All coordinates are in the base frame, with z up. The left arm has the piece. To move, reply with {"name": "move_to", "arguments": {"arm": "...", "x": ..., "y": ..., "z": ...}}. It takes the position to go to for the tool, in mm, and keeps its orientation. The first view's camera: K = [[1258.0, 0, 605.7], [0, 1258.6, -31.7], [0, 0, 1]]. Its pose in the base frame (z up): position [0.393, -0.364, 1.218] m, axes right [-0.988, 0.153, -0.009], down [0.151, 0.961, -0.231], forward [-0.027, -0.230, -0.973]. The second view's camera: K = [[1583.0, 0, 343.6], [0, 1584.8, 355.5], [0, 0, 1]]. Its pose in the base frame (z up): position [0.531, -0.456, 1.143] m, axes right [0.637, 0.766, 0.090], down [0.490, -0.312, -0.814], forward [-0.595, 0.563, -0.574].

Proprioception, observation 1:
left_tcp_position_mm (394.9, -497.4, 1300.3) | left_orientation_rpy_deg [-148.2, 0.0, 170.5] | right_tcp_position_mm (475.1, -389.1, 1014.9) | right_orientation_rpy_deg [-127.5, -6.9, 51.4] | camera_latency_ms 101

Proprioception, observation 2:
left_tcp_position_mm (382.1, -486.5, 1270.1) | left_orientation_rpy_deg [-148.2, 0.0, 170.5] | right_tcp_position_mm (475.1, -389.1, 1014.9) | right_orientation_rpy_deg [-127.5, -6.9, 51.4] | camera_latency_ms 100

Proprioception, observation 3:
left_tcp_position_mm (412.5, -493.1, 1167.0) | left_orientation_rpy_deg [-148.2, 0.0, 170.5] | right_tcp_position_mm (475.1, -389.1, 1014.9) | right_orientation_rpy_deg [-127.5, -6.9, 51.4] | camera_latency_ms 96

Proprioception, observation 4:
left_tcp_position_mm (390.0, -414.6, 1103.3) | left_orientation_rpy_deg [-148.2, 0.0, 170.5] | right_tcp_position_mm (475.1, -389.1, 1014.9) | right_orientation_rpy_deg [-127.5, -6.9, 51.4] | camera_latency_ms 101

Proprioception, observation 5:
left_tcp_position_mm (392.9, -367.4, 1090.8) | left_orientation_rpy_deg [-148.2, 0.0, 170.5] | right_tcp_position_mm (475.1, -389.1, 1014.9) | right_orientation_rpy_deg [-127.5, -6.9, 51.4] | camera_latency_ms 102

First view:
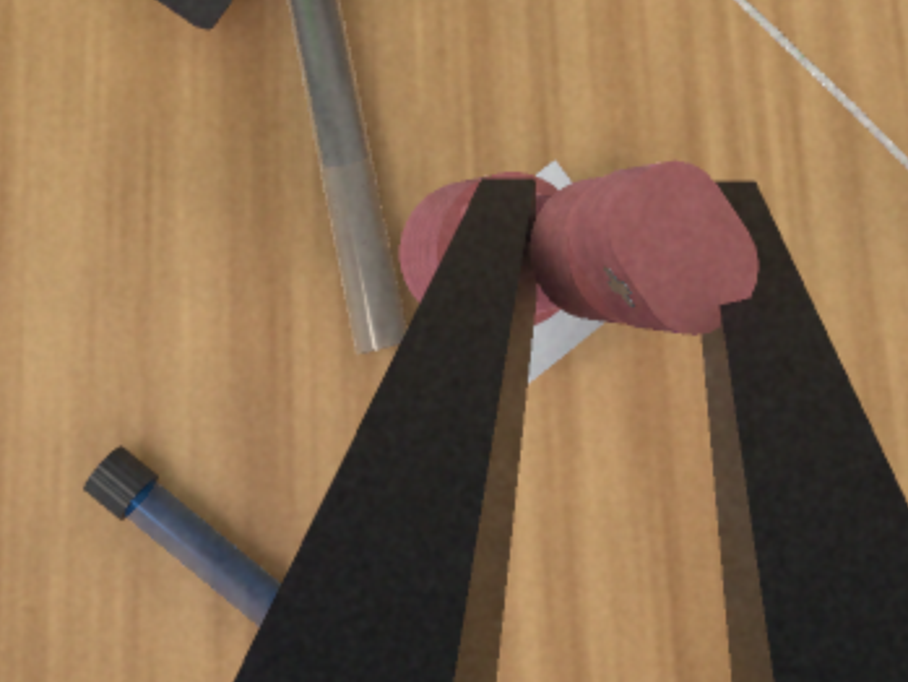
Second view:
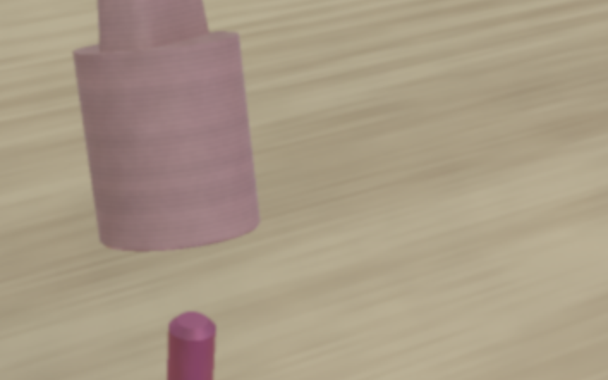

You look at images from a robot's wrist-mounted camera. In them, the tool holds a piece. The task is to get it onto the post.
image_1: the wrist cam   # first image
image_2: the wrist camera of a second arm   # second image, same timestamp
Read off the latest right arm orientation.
[-127.5, -6.9, 51.4]
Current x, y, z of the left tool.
(392.9, -367.4, 1090.8)
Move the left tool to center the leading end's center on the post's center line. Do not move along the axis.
{"name": "move_to", "arguments": {"arm": "left", "x": 391.6, "y": -364.3, "z": 1090.8}}
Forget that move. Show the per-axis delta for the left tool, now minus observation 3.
(-19.6, 125.7, -76.2)
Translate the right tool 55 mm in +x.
{"name": "move_to", "arguments": {"arm": "right", "x": 530.1, "y": -389.1, "z": 1014.9}}
